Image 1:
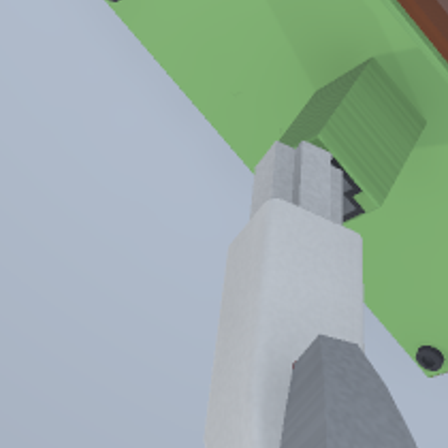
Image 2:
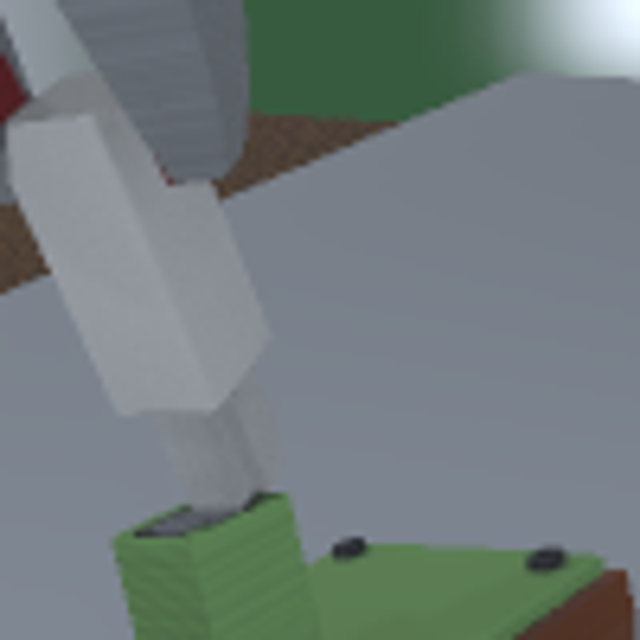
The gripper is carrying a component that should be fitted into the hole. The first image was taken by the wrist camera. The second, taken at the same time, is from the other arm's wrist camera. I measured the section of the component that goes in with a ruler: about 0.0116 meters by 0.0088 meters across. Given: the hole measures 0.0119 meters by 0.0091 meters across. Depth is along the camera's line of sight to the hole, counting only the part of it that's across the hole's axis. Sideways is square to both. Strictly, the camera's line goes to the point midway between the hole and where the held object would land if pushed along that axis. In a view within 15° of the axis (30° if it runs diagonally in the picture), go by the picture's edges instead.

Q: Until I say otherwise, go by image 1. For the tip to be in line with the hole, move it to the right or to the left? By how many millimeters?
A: 4.2 mm right

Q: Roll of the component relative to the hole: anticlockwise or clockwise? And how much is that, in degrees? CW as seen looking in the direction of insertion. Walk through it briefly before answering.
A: Across its tip, its midline runs from [265, 152] to [331, 182]
Matched to the hole, that would run from [271, 147] to [324, 187]
So it's rolled about 15° anticlockwise
So: 15 degrees anticlockwise

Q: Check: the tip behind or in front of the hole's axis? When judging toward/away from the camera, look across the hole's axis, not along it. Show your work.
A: Image 1: tip at [298, 167], hole at [317, 188]
Image 2: tip at [240, 478], hole at [200, 513]
Let g be the gap along the axis, d the offset away from image 1's camera, and s the offset to the right in image 1
s ≈ -4.2 mm
In image 1 it looks -1.1 mm out along the axis: 0.7 g + 0.72 d + 0.01 s = -1.1
In image 2 it looks 2.7 mm out along the axis: 0.97 g + 0.13 d - 0.2 s = 2.7
Solving: g = 2.4 mm, d = -3.8 mm
So: In front

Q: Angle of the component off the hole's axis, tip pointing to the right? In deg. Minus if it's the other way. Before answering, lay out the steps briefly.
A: Tip at [298, 167]
30 mm back along its center line: [289, 330]
If it were straight, that would be at [207, 299]
The difference has a component of 85.6 px to the right
At about 7.83 px/mm, that's 85.6 / 7.83 = 10.9 mm
Its rear end leans asin(10.9 / 30) = 21° that way, so its tip points to the left
So: -21
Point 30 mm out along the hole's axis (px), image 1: [232, 319]
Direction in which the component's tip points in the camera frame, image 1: [0.09, -0.61, 0.79]
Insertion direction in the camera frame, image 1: [0.44, -0.49, 0.76]
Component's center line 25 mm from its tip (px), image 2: [165, 303]
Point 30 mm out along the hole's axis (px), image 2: [139, 264]
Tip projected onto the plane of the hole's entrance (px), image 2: [244, 498]
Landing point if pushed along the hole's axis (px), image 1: [304, 158]
